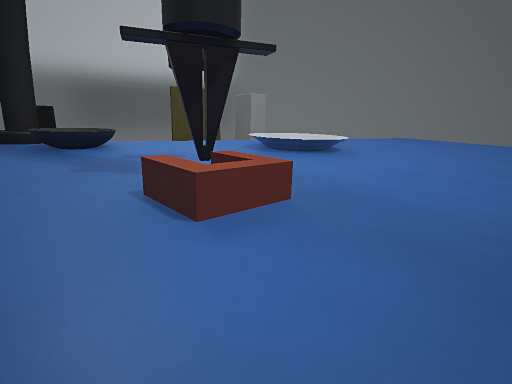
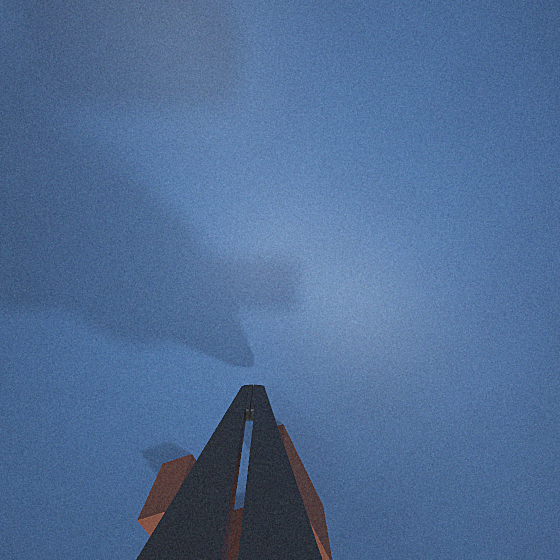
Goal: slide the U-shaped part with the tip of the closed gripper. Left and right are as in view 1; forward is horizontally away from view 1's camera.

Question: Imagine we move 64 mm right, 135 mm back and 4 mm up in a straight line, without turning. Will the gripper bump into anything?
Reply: Yes
